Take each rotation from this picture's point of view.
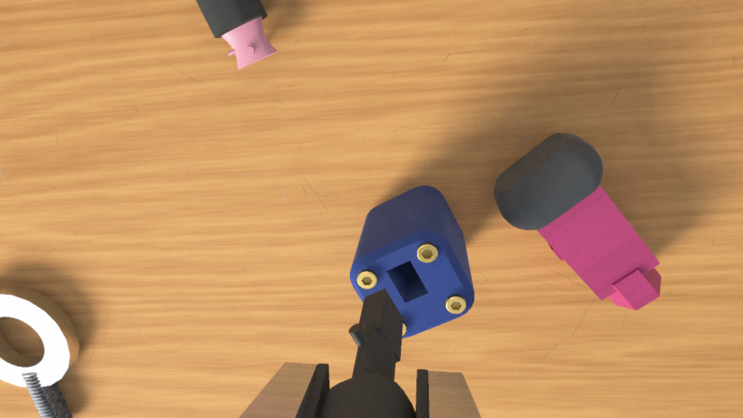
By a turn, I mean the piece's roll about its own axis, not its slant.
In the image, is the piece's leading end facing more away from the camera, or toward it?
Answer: Away
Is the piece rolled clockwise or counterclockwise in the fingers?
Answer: Counterclockwise
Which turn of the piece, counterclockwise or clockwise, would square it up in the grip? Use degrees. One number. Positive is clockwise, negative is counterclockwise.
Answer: 29
